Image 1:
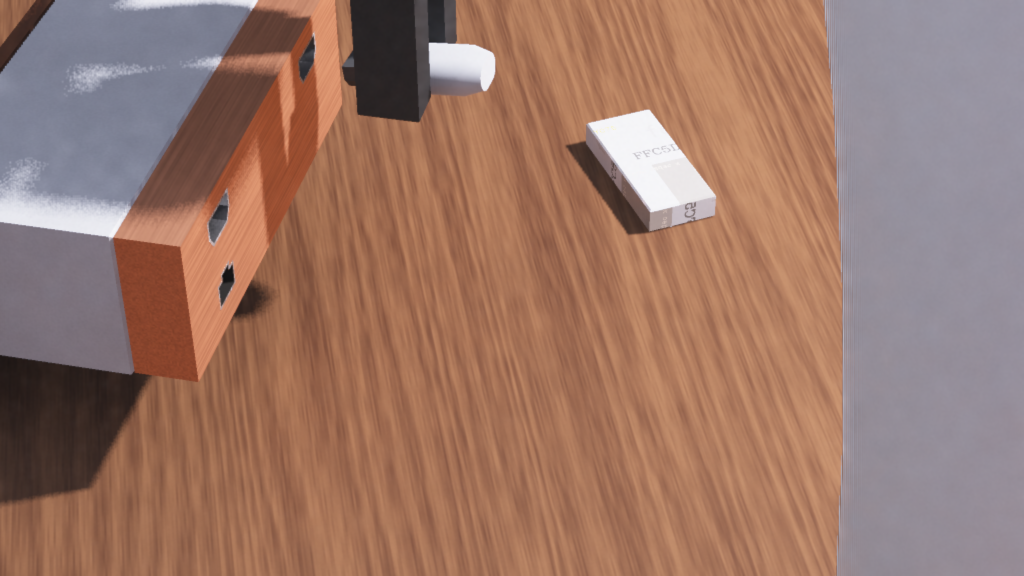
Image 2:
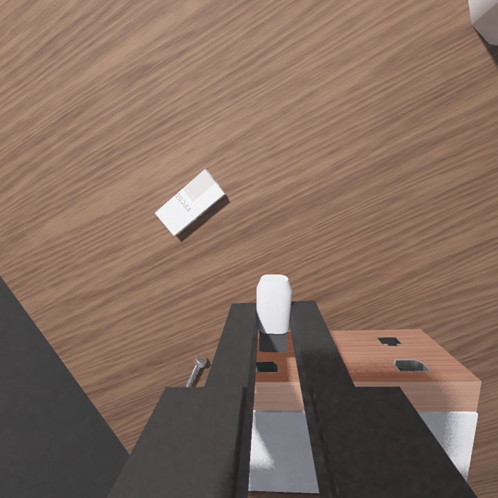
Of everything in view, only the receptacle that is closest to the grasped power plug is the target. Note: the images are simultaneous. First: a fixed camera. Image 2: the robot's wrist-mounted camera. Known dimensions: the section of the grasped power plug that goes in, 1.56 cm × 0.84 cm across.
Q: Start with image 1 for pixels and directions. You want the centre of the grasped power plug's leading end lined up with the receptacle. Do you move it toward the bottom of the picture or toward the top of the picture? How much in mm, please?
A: 0 mm
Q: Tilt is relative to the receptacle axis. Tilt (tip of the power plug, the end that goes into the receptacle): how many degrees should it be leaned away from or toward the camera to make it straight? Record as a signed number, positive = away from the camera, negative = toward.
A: -7°
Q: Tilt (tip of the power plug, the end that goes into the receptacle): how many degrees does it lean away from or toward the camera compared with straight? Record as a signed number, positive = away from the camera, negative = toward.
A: 7°
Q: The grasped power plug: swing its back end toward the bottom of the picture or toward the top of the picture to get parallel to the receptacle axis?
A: Down
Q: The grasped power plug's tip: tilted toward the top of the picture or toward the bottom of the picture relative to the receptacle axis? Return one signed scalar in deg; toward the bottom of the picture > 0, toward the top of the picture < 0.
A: +4
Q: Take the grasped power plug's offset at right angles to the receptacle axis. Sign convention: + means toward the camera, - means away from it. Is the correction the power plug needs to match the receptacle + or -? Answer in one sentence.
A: The correction is -.
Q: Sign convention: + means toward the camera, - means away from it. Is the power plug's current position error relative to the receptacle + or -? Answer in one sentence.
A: The error is +.
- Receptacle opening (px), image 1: [307, 60]
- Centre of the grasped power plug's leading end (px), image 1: [352, 64]
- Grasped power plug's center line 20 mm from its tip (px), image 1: [412, 67]
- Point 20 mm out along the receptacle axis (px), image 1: [368, 67]
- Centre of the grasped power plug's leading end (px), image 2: [272, 347]
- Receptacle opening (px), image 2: [264, 366]
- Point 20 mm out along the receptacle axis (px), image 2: [262, 338]
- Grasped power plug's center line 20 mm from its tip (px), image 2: [273, 318]
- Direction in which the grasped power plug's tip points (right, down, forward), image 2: [0.01, 0.94, 0.34]
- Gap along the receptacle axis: 17 mm
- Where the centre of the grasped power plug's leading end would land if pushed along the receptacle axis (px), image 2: [274, 371]
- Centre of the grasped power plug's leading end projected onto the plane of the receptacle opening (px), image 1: [300, 58]
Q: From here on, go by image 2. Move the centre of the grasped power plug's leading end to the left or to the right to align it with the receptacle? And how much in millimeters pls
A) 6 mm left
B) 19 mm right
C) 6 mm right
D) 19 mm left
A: A
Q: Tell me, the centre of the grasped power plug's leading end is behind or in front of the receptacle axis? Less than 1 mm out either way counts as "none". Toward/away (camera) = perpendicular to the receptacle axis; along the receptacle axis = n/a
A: In front
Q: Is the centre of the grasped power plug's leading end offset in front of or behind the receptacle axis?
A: In front
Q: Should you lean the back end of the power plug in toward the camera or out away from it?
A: away
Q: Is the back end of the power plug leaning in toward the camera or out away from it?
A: toward
